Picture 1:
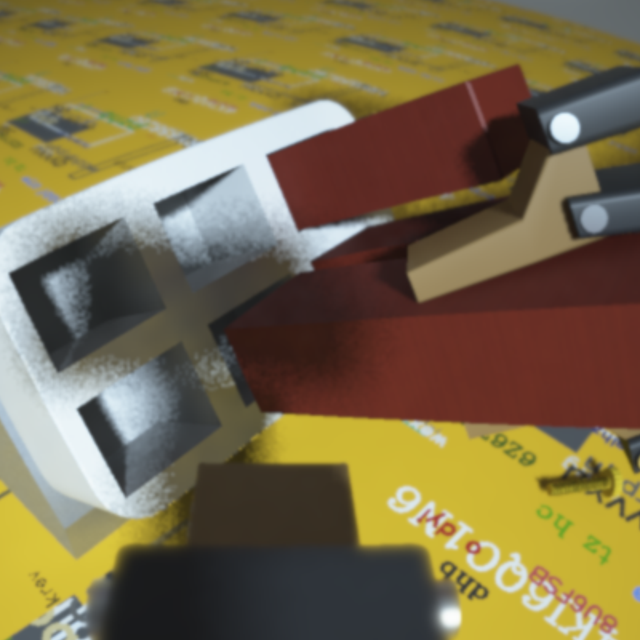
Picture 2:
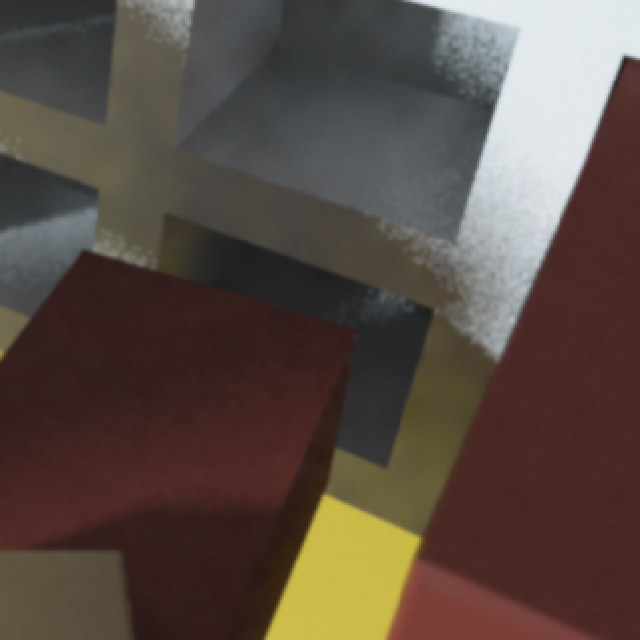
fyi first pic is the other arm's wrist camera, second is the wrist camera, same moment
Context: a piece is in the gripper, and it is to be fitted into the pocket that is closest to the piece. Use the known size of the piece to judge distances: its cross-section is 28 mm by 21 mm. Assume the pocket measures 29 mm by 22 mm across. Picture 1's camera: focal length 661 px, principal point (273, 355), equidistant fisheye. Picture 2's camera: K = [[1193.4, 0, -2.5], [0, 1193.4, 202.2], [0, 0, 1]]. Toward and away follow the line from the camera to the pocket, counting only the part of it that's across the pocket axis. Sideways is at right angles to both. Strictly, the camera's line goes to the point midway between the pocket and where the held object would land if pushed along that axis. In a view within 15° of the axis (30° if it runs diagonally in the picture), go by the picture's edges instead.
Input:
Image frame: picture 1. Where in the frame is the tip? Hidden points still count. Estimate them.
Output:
(278, 340)
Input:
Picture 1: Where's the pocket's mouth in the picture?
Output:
(268, 338)
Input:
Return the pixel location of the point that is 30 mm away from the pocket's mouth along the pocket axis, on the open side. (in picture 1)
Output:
(360, 329)
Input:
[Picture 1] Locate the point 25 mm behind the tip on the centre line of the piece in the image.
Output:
(367, 335)
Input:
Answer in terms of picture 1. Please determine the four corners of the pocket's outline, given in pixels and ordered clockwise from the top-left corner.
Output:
(207, 324), (290, 273), (322, 350), (245, 408)
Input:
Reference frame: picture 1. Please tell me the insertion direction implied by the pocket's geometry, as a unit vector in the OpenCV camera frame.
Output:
[-0.65, 0.04, 0.76]
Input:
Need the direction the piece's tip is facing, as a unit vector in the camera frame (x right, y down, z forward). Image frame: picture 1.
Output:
[-0.72, 0.02, 0.70]
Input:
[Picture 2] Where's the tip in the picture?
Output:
(208, 362)
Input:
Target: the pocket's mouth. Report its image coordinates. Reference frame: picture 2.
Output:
(275, 340)
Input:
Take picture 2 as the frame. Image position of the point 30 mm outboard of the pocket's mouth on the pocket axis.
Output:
(151, 520)
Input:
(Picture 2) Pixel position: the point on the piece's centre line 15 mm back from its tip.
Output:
(153, 461)
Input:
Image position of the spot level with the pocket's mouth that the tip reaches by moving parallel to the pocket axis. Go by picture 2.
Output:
(241, 318)
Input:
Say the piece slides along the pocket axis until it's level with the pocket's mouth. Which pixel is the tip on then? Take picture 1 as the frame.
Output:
(255, 342)
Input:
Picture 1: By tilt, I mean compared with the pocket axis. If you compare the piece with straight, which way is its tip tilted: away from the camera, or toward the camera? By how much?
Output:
Toward the camera, 5 degrees
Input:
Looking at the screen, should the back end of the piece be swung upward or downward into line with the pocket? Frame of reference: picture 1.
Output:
upward
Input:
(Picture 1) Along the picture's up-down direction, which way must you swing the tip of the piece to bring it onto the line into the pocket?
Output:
Downward
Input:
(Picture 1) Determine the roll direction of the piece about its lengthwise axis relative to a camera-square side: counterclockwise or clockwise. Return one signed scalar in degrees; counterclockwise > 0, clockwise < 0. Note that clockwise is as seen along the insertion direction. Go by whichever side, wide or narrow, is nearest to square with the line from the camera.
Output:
28
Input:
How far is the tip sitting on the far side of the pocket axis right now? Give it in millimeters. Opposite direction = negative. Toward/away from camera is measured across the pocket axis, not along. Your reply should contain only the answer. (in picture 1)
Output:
-4.2
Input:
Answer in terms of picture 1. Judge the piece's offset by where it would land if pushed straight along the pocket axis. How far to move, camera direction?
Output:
4.2 mm away from the camera.
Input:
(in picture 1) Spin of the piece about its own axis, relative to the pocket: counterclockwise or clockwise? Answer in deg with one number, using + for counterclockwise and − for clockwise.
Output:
2
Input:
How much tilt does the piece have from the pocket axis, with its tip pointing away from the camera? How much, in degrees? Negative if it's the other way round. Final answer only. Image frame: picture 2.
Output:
-2
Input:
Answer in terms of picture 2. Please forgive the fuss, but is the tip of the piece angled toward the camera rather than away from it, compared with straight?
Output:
Yes
